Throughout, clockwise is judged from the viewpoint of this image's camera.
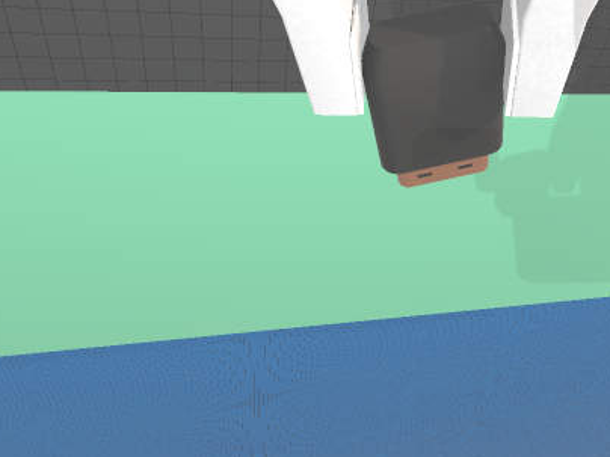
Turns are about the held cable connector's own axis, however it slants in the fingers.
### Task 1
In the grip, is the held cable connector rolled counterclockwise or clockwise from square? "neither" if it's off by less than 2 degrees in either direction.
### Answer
Counterclockwise
